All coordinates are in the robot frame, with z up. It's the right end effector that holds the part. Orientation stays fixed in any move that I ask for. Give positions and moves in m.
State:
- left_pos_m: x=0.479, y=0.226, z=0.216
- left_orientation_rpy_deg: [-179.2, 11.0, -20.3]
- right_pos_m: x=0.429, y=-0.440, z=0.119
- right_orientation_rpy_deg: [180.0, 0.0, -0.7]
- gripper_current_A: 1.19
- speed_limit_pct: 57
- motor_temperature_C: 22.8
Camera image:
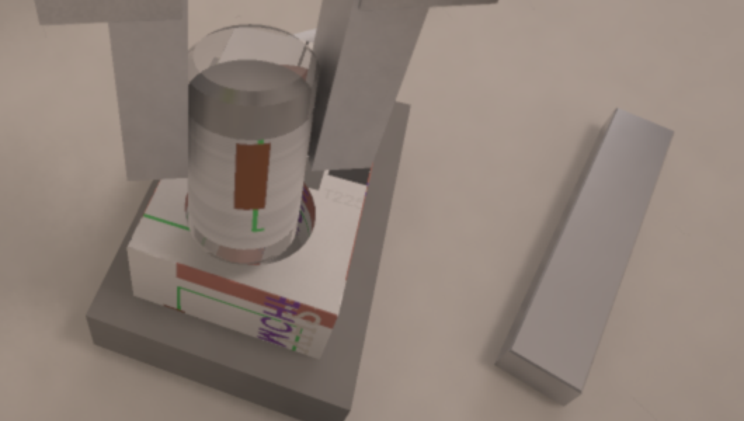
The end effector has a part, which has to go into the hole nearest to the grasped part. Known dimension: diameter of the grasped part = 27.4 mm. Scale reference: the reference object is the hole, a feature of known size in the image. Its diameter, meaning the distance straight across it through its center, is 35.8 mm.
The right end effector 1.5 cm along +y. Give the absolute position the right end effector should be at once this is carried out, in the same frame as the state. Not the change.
x=0.429, y=-0.425, z=0.119
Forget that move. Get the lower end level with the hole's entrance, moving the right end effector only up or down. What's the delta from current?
x=0.000, y=0.000, z=-0.005
